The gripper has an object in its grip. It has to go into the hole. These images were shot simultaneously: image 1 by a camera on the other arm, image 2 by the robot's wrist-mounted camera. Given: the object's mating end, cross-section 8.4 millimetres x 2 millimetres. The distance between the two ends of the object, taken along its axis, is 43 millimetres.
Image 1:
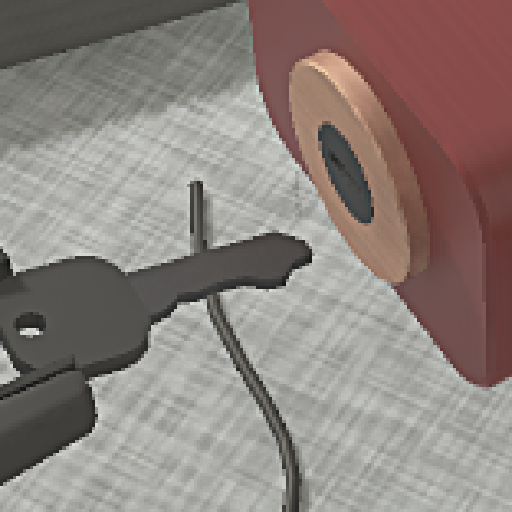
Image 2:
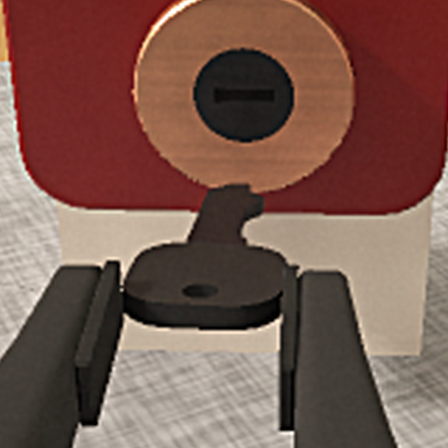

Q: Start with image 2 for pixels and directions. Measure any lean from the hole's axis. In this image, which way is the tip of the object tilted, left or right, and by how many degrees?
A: Right, 4.3 degrees
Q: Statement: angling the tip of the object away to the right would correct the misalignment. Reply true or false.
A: false
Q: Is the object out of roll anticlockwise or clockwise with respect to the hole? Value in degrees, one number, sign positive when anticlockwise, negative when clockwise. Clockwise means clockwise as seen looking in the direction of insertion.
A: 0.0
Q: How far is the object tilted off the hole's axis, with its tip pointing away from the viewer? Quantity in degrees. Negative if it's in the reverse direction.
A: 8.0
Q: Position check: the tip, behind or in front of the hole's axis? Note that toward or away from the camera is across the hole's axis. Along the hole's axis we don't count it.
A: behind
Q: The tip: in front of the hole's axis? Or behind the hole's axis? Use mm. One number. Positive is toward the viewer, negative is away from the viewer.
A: -12
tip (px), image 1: (308, 251)
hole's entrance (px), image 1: (346, 173)
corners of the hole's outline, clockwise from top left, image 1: (329, 147), (361, 188), (362, 200), (330, 158)
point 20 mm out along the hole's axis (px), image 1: (208, 235)
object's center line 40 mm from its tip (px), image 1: (22, 334)
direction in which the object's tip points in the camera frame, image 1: [0.89, -0.26, 0.38]
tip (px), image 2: (240, 190)
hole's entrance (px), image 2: (244, 96)
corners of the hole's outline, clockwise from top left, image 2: (213, 88), (274, 89), (274, 104), (213, 102)
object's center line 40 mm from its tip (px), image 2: (198, 307)
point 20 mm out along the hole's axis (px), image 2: (235, 157)
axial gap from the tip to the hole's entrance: 6 mm
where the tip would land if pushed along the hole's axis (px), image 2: (243, 170)
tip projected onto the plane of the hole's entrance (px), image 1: (349, 232)
